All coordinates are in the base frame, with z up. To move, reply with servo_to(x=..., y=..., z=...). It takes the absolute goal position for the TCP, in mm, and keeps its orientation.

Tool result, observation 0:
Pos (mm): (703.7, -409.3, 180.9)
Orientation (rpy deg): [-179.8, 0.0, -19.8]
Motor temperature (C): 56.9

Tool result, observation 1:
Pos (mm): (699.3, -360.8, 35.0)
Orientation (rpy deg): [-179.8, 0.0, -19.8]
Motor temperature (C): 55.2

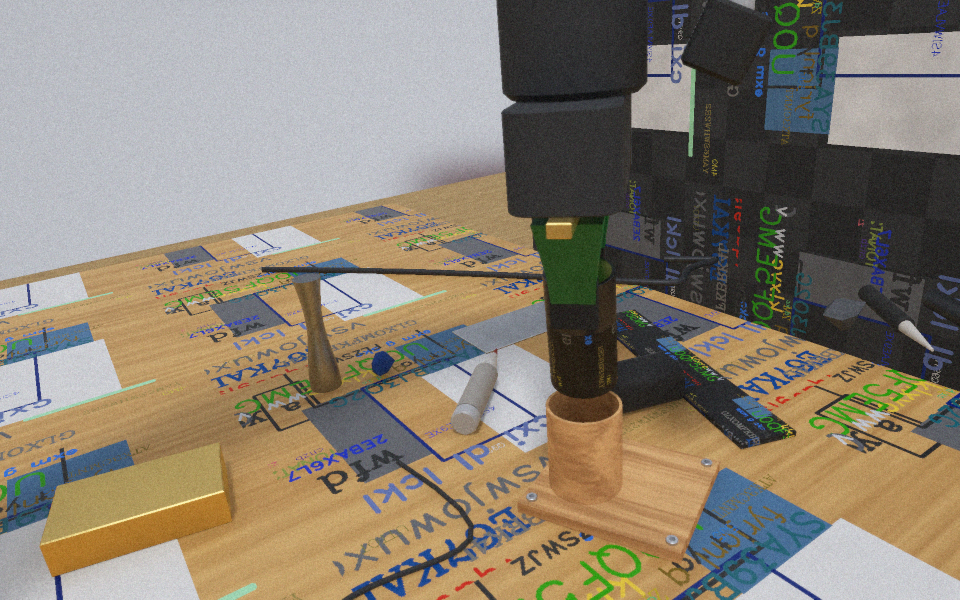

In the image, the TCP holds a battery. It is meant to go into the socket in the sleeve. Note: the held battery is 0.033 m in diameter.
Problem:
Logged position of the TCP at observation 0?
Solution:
(703.7, -409.3, 180.9)
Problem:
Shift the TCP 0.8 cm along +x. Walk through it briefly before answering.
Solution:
Now at (699.3, -360.8, 35.0)
Move by (8.0, 0.0, 0.0)
x: 699.3 + 8.0 = 707.3
y: -360.8 + 0.0 = -360.8
z: 35.0 + 0.0 = 35.0
=> servo_to(x=707.3, y=-360.8, z=35.0)
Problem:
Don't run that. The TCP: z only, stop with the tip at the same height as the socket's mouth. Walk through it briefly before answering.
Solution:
Now at (699.3, -360.8, 35.0)
Move by (0.0, 0.0, -10.4)
x: 699.3 + 0.0 = 699.3
y: -360.8 + 0.0 = -360.8
z: 35.0 - 10.4 = 24.6
=> servo_to(x=699.3, y=-360.8, z=24.6)
